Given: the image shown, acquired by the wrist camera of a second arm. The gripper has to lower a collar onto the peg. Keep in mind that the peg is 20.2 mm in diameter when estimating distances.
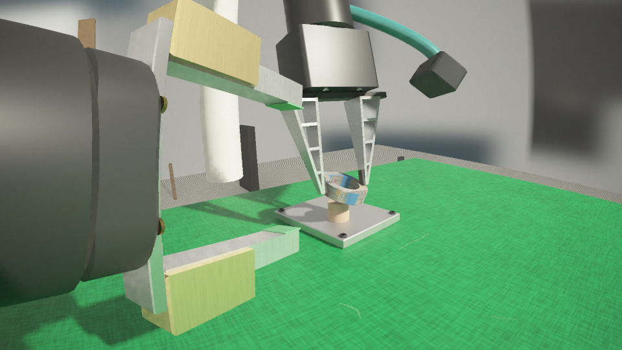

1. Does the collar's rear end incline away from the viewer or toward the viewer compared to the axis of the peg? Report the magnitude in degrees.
Toward, 6°
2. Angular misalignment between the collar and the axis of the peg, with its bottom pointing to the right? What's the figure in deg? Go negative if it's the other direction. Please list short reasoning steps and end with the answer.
Bottom at [341, 192]
10 mm back along its center line: [344, 183]
If it were straight, that would be at [340, 182]
The difference has a component of 3.6 px to the right
At about 1.1 px/mm, that's 3.6 / 1.1 = 3.3 mm
Its rear end leans asin(3.3 / 10) = 19° that way, so its bottom points to the left
Final answer: -19
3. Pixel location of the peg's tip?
[338, 200]
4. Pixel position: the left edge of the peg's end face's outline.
[327, 201]
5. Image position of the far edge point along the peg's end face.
[338, 197]
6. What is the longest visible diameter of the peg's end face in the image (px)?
21 px
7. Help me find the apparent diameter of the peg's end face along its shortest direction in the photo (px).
7 px
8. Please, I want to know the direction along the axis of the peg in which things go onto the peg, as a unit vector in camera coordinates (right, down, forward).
[0.04, 0.97, 0.25]
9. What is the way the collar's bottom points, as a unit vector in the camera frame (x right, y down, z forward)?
[-0.28, 0.89, 0.35]
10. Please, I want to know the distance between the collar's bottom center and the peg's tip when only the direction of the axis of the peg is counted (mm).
9.4 mm
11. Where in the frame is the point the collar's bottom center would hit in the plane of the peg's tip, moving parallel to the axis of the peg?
[341, 202]
